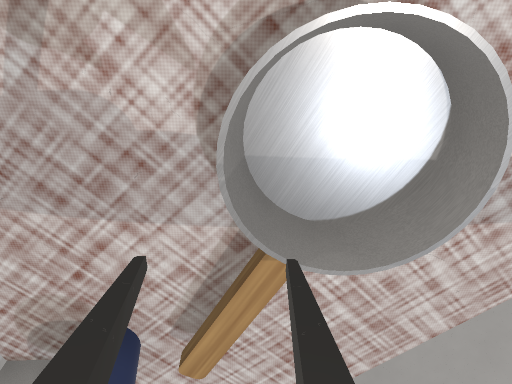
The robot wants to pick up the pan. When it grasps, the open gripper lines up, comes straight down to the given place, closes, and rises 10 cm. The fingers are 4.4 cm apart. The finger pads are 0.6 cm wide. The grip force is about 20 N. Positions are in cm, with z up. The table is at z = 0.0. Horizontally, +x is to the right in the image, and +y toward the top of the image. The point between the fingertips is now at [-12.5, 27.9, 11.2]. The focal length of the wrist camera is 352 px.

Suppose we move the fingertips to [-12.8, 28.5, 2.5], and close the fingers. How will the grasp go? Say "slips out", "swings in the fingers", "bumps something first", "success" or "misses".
swings in the fingers

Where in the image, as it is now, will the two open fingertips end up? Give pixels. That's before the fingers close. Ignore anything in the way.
[183, 140] and [267, 142]

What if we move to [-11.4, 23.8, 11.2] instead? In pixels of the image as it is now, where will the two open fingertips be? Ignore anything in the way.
[192, 345] and [309, 347]

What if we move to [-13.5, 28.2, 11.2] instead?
[115, 255] and [256, 258]

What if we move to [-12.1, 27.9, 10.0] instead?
[167, 238] and [294, 240]

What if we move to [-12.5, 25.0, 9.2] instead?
[171, 283] and [279, 286]

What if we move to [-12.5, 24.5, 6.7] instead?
[183, 253] and [276, 255]

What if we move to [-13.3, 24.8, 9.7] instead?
[148, 296] and [259, 298]

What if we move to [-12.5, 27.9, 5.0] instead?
[181, 172] and [276, 174]
